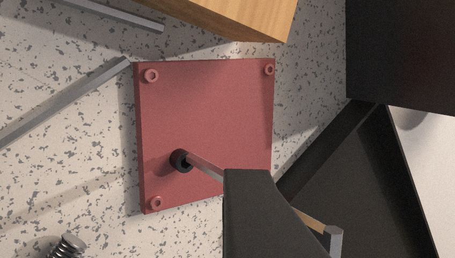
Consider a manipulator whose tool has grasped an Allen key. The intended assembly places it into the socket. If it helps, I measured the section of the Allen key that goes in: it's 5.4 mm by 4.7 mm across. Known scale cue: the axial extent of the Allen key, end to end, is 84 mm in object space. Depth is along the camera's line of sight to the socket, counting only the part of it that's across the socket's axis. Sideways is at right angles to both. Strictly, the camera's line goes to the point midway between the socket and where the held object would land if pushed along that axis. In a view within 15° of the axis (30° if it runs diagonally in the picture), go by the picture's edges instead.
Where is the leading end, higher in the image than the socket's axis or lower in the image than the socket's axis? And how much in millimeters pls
higher, 3.1 mm

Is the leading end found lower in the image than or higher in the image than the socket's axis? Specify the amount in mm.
higher, 3.1 mm
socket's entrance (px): (186, 163)
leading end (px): (190, 157)
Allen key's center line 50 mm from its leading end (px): (259, 197)
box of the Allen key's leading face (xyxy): [185, 152, 194, 163]
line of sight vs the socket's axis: 33°
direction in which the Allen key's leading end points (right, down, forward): [-0.55, -0.20, 0.81]
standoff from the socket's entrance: 3.1 mm
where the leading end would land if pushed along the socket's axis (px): (187, 155)
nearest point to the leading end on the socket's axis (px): (189, 165)
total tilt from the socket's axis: 1°
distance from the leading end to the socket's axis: 3.5 mm
